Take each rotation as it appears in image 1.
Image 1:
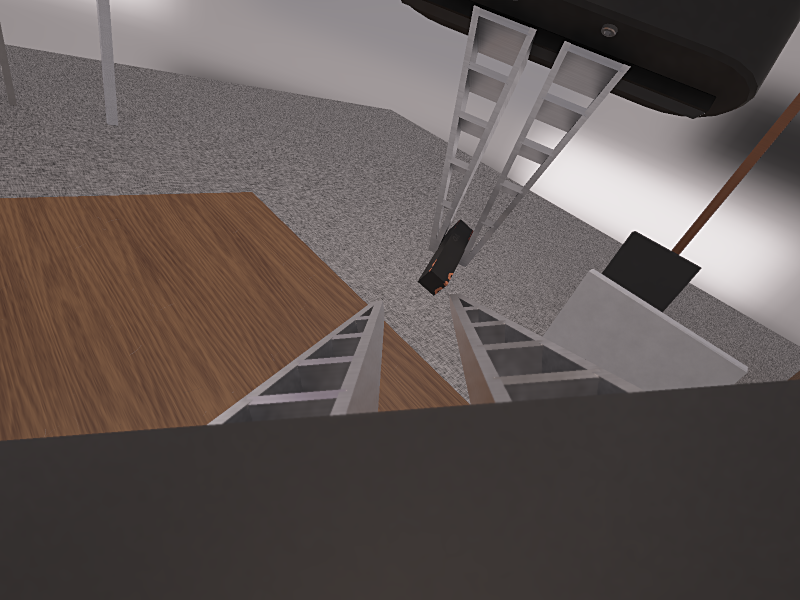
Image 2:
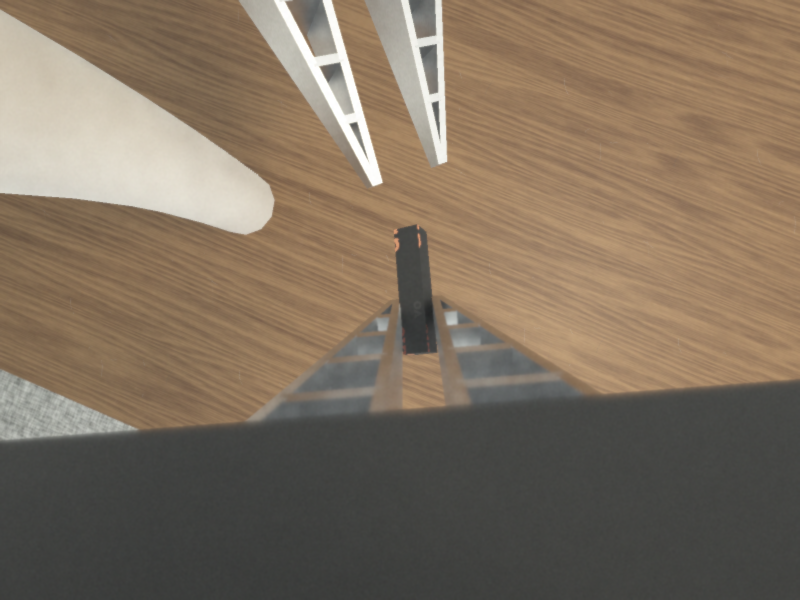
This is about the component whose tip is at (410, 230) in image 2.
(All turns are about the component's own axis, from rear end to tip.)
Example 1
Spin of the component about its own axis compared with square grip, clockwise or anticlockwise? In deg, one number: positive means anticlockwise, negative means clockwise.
-20.8

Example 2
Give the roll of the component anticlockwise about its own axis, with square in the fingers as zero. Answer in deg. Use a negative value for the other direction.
-20.8

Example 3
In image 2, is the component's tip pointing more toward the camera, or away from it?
Away
